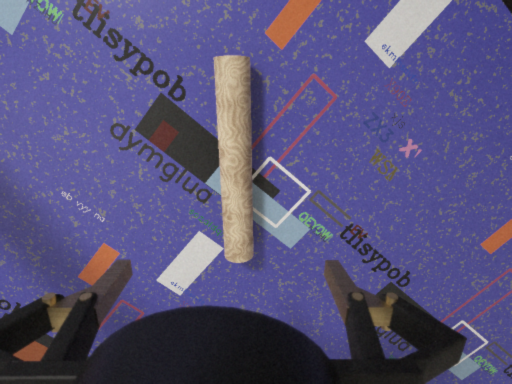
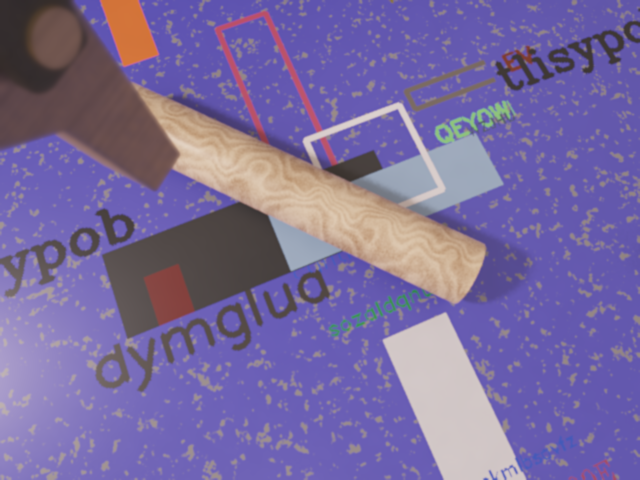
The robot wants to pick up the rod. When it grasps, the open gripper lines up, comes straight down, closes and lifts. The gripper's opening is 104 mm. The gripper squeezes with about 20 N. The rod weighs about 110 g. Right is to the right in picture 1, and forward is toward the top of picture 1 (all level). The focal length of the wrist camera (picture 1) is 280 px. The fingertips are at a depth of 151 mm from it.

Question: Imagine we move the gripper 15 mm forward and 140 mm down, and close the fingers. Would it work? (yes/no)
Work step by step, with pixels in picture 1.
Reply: Open fingertips: [185, 171] and [289, 172]
Their height above the table: 31 mm
Way in: clear.
The fingers overlap it by 2 mm from their tips.
They meet a corner or a slope.
That's too steep for friction to hold.
Answer: no
